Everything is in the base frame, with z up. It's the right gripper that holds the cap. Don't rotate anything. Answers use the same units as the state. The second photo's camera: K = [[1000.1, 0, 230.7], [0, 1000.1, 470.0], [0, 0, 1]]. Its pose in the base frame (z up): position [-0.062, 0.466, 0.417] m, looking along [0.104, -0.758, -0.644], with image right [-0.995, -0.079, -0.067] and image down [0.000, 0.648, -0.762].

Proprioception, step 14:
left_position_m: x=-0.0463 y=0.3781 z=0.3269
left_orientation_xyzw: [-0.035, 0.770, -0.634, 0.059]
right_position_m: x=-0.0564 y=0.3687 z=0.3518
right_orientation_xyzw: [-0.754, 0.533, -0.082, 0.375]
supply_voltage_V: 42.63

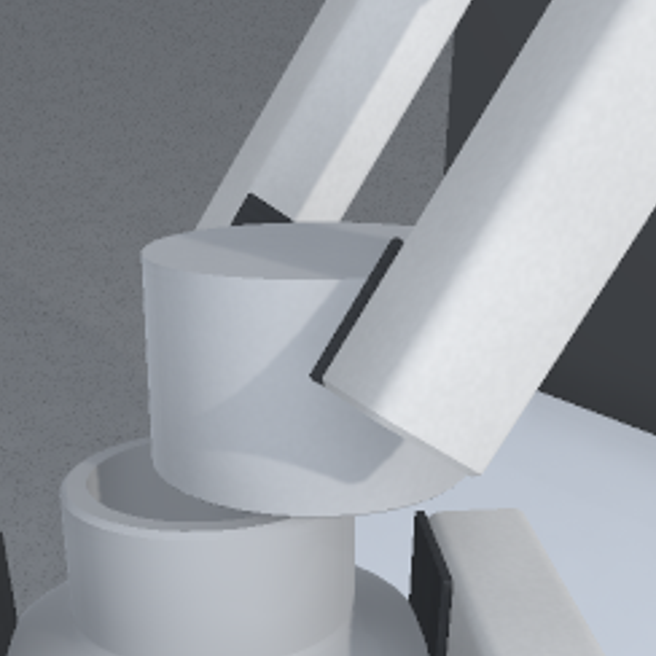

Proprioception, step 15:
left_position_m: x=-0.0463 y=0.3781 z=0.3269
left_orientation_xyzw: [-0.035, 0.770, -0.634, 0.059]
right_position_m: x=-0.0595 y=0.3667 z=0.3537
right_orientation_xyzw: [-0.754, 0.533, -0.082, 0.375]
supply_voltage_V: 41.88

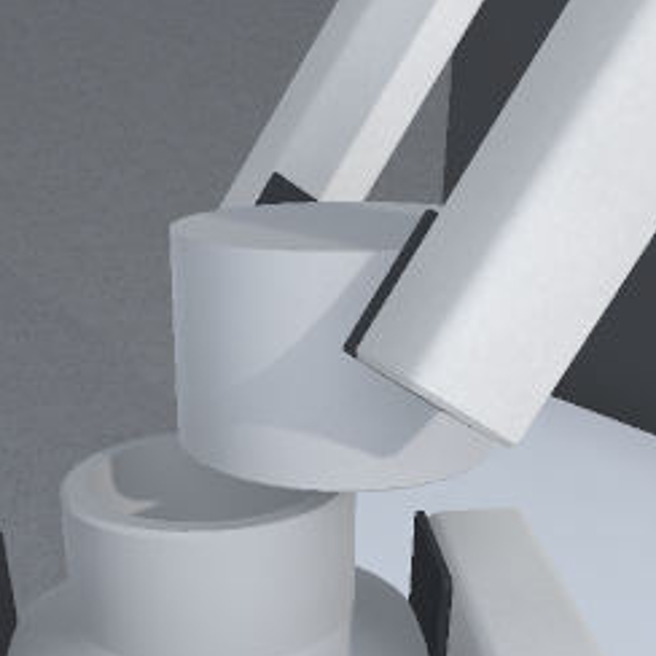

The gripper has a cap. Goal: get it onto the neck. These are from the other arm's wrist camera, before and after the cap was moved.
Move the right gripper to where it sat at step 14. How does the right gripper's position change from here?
x=0.0031 y=0.0020 z=-0.0019

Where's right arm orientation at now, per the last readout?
[-0.754, 0.533, -0.082, 0.375]
